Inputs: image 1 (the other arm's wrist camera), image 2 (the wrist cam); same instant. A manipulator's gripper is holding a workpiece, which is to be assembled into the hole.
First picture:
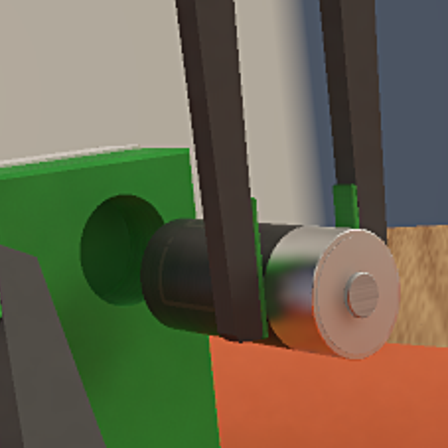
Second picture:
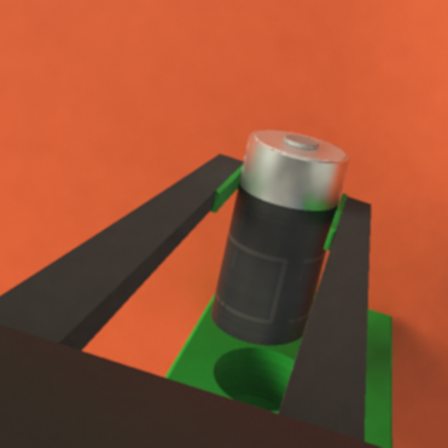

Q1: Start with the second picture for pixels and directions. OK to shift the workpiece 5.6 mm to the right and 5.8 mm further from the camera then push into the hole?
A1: Not yet. That move goes the wrong way. Swing the workpiece's rear end 3° to the right, pivoting on its tip. Move the workpiece 5.6 mm to the right and 5.8 mm nearer to the camera. Then guide it straight in.

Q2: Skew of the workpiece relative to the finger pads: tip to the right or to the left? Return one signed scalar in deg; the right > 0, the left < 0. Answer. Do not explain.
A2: 4
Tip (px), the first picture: (181, 273)
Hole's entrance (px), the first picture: (125, 250)
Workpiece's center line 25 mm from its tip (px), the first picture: (263, 283)
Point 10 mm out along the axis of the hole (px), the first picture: (152, 253)
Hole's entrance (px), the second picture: (264, 377)
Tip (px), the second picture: (259, 319)
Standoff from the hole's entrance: 12.7 mm
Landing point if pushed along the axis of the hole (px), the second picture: (247, 360)
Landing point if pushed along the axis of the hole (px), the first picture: (147, 269)
